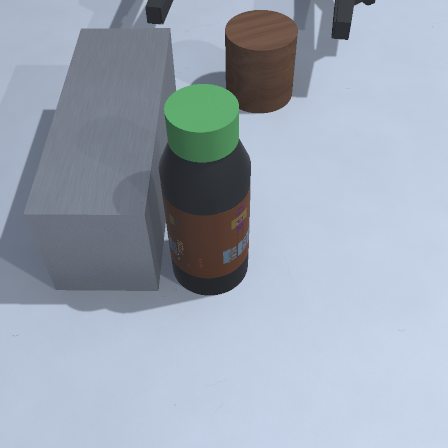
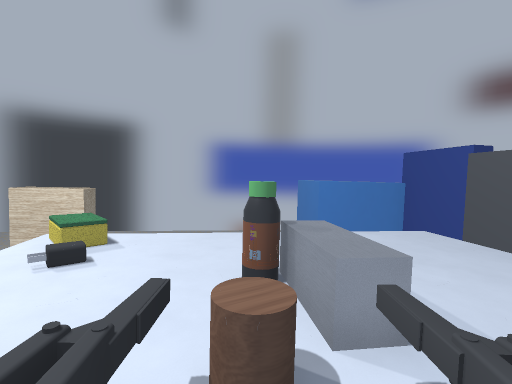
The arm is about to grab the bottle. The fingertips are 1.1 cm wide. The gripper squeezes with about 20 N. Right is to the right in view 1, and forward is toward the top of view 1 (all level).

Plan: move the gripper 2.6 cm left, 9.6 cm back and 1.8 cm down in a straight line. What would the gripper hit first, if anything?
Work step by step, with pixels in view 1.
Path of the gripper's tip: (245, 23) to (199, 157)
Height above the table: 4.7 cm to 3.0 cm
After 3.1 cm, a finger hits the steel block at (146, 60).
Answer: The steel block
